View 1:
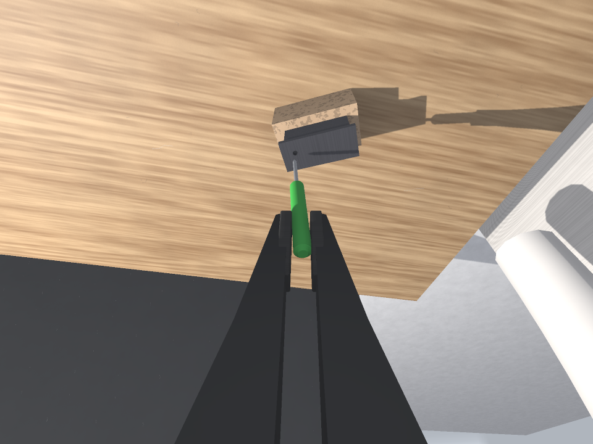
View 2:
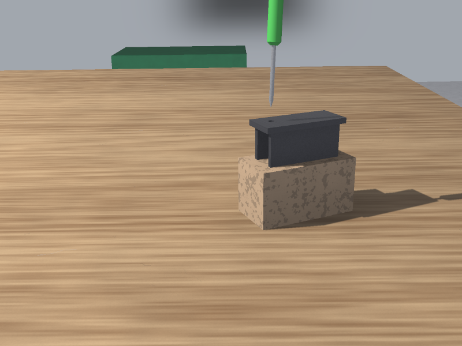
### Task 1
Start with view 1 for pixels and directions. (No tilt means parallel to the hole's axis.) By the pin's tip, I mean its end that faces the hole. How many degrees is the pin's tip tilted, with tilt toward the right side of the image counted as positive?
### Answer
-3°

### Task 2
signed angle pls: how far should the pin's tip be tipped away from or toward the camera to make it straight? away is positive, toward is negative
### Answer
-4°

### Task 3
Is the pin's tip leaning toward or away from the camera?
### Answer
It's leaning away from the camera.
